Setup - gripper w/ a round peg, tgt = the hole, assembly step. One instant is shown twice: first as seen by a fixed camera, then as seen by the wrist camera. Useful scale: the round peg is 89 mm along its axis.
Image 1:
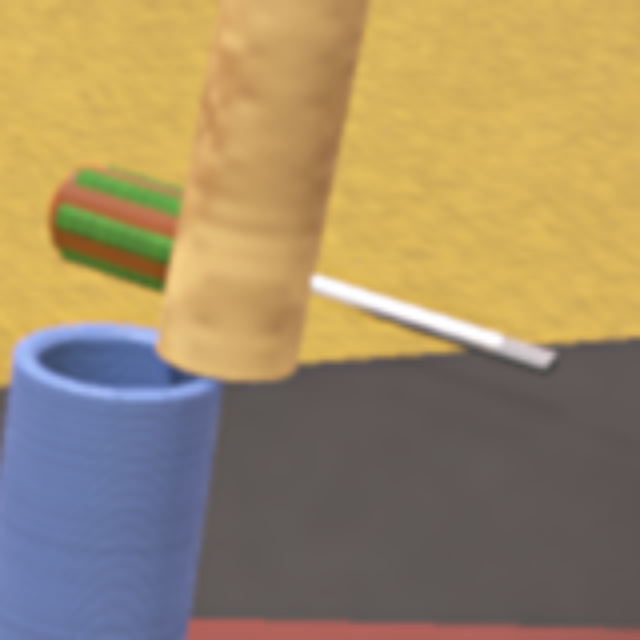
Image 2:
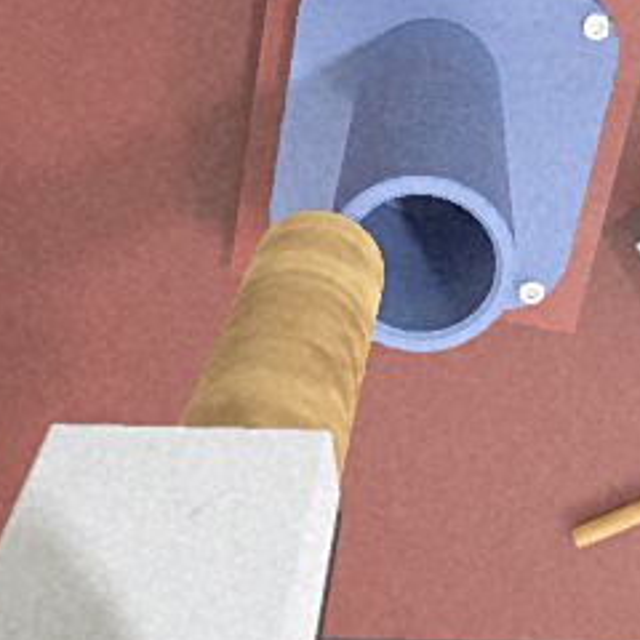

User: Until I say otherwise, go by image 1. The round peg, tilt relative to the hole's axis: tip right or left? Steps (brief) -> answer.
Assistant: Tip at [225, 355]
30 mm back along its center line: [273, 112]
If it were straight, that would be at [260, 110]
The difference has a component of 12.3 px right
At about 8.83 px/mm, that's 12.3 / 8.83 = 1.4 mm
Its rear end leans asin(1.4 / 30) = 3° that way, so its tip points left
Final answer: left
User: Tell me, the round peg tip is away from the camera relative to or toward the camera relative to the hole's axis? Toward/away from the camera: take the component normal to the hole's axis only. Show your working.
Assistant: Image 1: tip at [225, 355], hole at [119, 359]
Image 2: tip at [319, 271], hole at [420, 267]
Let g be the gap along the axis, d the offset away from image 1's camera, and s the offset to the right in image 1
s ≈ 12.3 mm
In image 1 it looks 1.7 mm out along the axis: 0.94 g + 0.34 d = 1.7
In image 2 it looks 1.1 mm out along the axis: 0.42 g + 0.89 d - 0.19 s = 1.1
Solving: g = 0.5 mm, d = 3.6 mm
Final answer: away
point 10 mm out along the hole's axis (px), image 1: [129, 279]
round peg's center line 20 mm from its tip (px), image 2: [295, 343]
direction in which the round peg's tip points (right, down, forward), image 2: [0.02, -0.43, 0.90]
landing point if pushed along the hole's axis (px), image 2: [319, 269]
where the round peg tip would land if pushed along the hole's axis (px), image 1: [225, 359]
